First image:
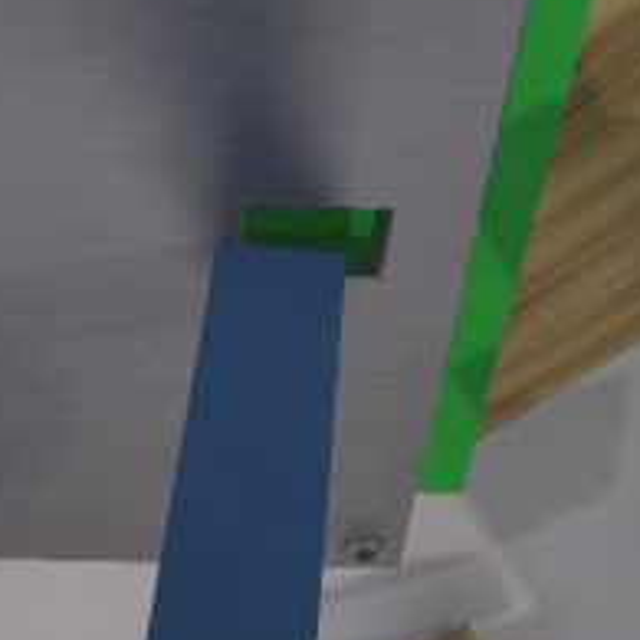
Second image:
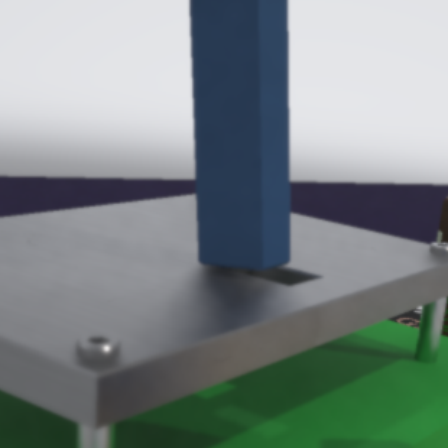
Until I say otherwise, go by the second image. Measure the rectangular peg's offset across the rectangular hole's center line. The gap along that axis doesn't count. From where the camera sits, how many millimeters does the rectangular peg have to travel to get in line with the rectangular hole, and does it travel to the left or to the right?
4.7 mm, to the right
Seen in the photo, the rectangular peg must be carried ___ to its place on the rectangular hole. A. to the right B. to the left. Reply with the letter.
A
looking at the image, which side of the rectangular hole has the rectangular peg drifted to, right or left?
left
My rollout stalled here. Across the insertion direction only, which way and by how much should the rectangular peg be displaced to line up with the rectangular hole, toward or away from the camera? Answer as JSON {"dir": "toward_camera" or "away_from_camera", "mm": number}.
{"dir": "away_from_camera", "mm": 1.0}
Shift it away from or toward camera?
Away
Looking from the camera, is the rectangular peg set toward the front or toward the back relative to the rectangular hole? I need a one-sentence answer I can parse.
It is set toward the front.
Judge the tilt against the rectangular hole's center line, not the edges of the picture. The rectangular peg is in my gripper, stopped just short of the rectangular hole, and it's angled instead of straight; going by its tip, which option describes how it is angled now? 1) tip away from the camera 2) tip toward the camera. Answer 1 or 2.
2
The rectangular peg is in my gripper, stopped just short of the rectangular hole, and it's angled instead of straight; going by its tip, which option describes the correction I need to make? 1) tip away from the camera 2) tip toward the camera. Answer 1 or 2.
1
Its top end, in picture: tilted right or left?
left
